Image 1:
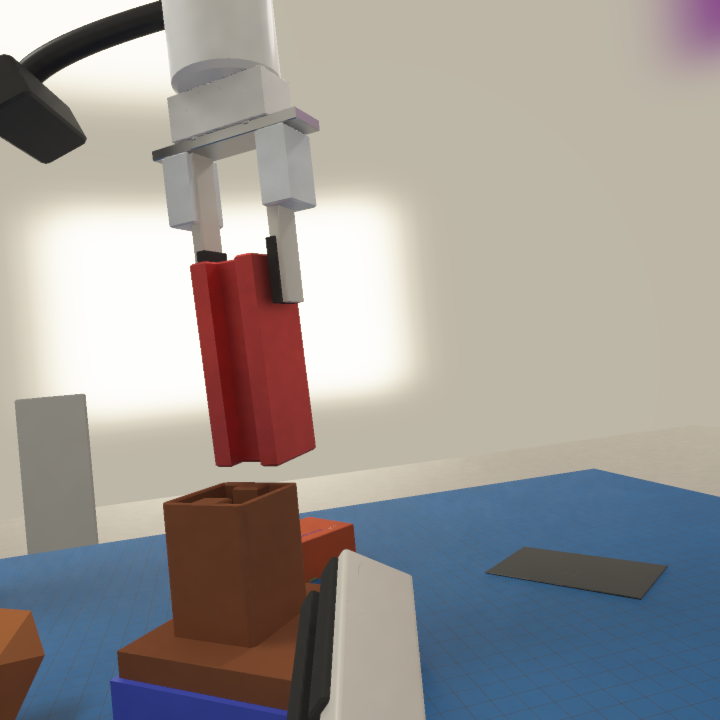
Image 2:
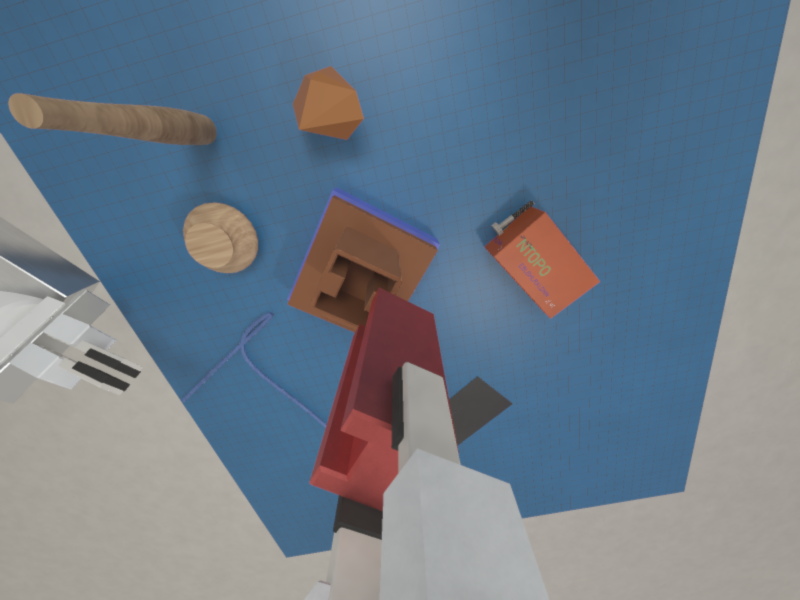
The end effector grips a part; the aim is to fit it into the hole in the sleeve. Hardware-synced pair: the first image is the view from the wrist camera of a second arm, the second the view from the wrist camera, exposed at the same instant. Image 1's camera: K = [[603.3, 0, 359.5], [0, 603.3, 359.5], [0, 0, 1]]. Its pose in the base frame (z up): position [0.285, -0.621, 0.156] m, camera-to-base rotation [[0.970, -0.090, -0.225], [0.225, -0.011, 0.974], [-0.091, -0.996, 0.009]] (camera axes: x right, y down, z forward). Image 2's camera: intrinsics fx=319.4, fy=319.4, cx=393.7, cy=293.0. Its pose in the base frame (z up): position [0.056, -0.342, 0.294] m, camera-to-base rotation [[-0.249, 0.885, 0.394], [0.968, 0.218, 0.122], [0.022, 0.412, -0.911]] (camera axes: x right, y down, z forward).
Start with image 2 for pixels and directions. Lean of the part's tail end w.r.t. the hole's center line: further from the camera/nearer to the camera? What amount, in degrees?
1° nearer

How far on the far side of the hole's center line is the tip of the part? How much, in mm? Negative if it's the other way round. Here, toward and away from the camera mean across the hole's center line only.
13.2

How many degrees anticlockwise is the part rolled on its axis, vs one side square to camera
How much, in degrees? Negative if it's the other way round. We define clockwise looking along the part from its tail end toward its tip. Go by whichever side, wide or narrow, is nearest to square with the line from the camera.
-23

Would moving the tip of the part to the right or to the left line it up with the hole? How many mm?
26.9 mm left

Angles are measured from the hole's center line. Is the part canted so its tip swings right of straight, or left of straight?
Right

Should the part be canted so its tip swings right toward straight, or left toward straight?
Left
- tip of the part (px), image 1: (267, 458)
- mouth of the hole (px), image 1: (231, 492)
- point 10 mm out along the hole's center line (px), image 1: (230, 472)
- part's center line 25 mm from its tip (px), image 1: (261, 412)
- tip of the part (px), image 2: (392, 324)
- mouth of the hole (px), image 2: (354, 295)
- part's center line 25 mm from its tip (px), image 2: (391, 344)
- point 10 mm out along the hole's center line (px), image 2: (353, 301)
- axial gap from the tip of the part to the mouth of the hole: 12.0 mm
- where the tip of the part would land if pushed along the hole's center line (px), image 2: (392, 315)
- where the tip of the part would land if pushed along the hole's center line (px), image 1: (269, 480)

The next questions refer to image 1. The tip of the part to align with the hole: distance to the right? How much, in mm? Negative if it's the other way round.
-19.8

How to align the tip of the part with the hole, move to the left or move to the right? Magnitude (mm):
19.8 mm left

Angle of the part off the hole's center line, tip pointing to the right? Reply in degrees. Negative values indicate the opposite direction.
2

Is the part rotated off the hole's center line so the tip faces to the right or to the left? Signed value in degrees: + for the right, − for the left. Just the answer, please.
2
